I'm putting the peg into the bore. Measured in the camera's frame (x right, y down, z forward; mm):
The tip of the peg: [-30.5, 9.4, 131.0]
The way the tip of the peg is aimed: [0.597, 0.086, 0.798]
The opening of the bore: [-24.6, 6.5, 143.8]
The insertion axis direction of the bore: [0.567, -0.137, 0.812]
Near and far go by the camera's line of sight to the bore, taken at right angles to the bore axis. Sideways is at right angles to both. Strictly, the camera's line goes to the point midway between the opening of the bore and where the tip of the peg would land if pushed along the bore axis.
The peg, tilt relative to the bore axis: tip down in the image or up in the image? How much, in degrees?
13 deg down
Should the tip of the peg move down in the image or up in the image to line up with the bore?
up
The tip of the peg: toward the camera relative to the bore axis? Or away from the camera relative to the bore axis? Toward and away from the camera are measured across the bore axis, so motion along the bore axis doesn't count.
toward
